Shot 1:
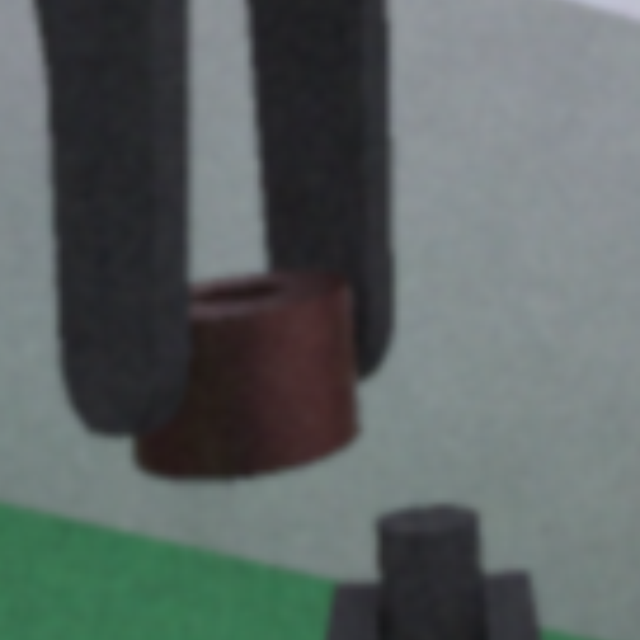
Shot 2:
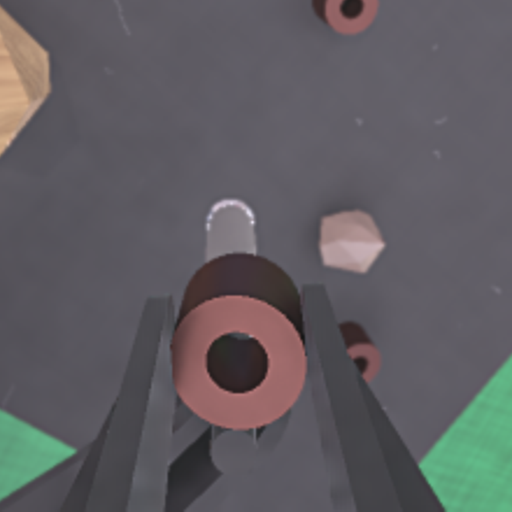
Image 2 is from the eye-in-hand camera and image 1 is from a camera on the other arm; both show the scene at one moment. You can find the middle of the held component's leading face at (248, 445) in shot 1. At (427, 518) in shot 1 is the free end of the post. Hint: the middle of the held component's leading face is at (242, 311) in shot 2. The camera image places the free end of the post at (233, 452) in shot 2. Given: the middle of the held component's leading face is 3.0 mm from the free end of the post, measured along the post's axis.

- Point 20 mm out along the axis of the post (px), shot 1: (412, 297)
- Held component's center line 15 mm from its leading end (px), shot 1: (238, 308)
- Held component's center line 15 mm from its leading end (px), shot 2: (237, 357)
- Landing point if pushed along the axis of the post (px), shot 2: (241, 303)
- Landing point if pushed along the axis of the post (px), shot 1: (249, 473)

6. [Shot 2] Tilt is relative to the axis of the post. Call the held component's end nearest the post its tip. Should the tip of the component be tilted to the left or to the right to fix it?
The tip should be tilted to the left.

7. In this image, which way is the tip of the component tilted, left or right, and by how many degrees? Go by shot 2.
Right, 4.5 degrees

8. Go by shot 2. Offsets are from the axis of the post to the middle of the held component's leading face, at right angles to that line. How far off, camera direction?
32 mm too close to the camera.

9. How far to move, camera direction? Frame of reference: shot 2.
32 mm away from the camera.

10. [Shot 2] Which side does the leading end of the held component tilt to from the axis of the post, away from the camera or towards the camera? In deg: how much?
Towards, 2.7°

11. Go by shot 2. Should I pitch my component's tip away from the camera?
Yes.

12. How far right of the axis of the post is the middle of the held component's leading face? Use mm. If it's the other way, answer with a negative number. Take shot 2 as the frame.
2
